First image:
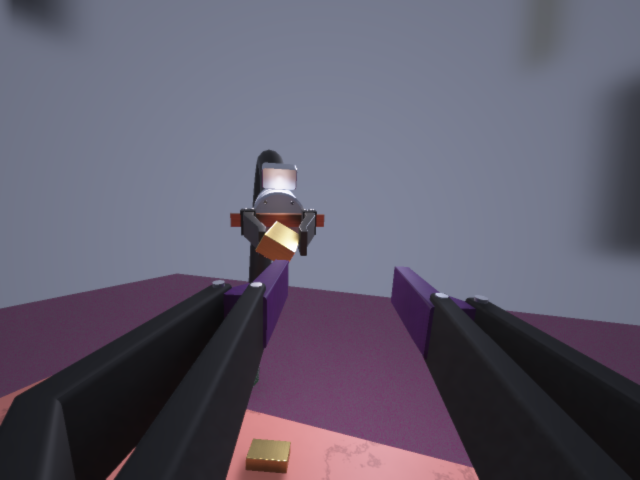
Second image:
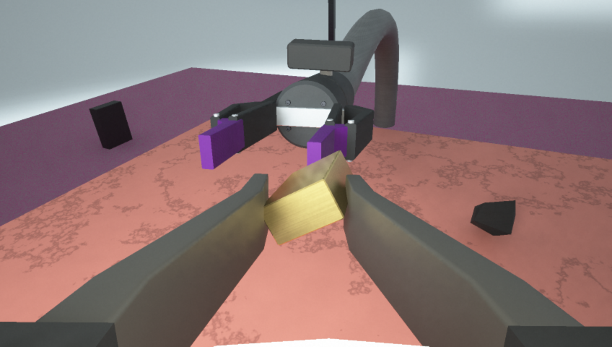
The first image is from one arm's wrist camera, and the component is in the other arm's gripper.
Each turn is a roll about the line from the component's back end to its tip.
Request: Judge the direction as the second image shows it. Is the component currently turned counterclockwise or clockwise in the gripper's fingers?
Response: counterclockwise

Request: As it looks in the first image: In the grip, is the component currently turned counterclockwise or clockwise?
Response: clockwise
